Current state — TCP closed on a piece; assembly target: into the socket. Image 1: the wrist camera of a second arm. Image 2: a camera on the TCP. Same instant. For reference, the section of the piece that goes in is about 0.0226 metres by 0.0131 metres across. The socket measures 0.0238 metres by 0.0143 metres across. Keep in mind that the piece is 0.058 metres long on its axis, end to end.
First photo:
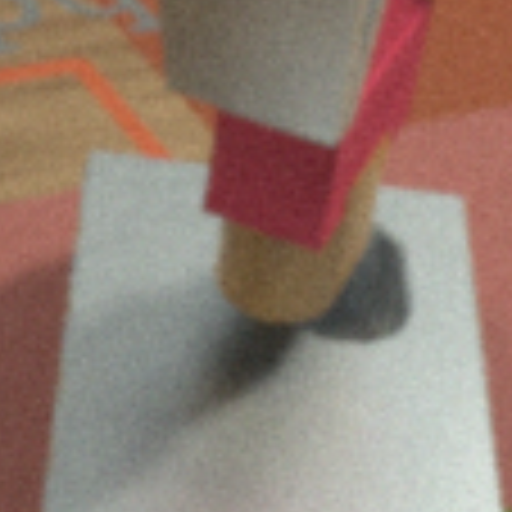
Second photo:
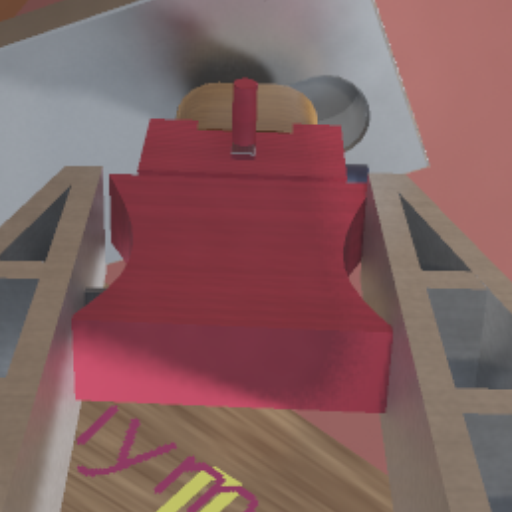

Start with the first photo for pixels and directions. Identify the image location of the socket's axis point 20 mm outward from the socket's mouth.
(373, 121)
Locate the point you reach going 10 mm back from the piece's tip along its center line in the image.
(305, 185)
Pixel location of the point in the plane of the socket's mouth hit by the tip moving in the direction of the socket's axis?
(283, 301)
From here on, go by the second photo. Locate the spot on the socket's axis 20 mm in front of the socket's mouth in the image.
(302, 187)
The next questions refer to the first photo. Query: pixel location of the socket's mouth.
(341, 273)
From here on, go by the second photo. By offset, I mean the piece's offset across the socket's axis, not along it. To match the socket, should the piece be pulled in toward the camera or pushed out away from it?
Pushed out
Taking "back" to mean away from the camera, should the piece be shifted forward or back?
back
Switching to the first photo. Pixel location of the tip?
(290, 261)
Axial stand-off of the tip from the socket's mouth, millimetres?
5 mm
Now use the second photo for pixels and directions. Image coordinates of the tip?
(246, 118)
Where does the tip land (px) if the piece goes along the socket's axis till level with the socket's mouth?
(246, 103)
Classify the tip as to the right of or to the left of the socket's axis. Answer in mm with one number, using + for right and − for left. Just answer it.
-8
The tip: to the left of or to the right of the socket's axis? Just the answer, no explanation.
Left
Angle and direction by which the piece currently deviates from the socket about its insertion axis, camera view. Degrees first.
21° clockwise
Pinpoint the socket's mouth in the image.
(296, 125)
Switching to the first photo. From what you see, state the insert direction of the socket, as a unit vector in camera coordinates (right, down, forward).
[-0.17, 0.80, 0.57]
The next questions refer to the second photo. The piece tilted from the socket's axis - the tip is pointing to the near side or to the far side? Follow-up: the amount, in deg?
0°
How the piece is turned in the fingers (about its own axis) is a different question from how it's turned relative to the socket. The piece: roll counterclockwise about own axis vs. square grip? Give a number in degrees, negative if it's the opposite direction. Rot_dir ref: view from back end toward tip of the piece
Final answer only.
0
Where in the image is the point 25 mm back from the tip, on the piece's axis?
(241, 202)
